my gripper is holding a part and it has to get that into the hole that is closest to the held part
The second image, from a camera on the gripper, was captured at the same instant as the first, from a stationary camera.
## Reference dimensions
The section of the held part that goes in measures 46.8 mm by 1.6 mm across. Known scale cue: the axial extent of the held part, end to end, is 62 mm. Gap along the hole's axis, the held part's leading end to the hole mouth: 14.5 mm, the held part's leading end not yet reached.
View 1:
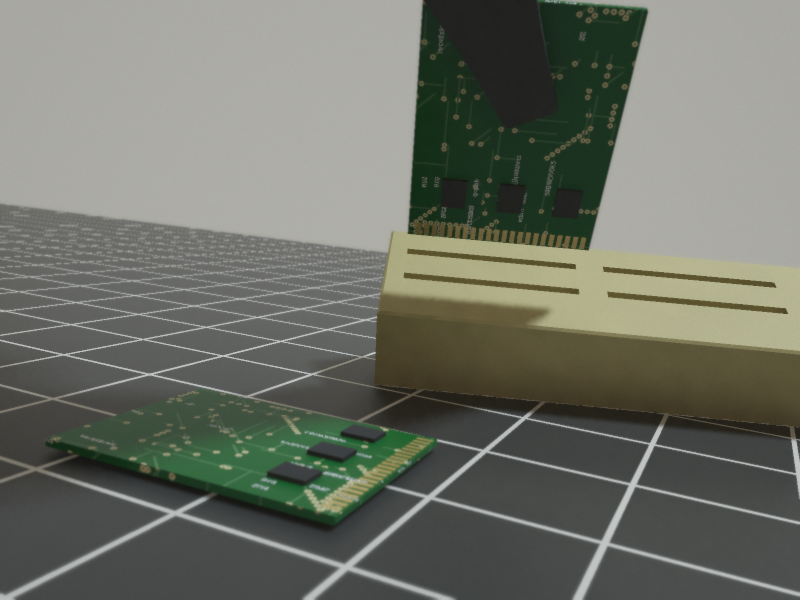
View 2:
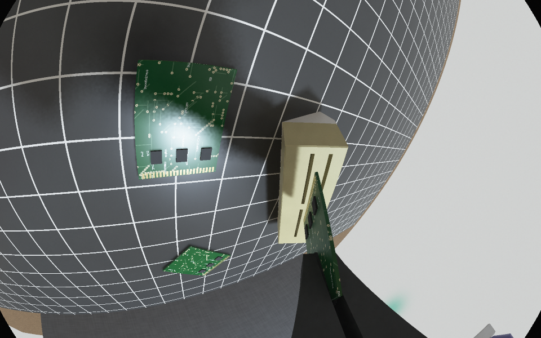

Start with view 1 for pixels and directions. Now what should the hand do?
It's lined up and straight, so slide it straight in.
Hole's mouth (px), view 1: (491, 283)
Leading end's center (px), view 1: (497, 240)
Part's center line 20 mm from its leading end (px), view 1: (508, 173)
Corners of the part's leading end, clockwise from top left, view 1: (409, 231), (586, 247), (587, 250), (409, 234)
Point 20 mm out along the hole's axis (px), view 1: (500, 222)
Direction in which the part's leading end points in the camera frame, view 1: [-0.05, 0.77, 0.64]
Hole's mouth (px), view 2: (307, 182)
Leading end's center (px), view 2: (309, 199)
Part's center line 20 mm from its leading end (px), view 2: (314, 228)
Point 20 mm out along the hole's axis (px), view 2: (311, 206)
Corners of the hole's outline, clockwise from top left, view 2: (310, 153), (314, 153), (304, 203), (301, 203)
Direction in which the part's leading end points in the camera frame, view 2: [0.00, -0.68, 0.73]
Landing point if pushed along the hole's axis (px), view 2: (306, 182)
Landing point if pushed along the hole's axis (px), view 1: (490, 284)
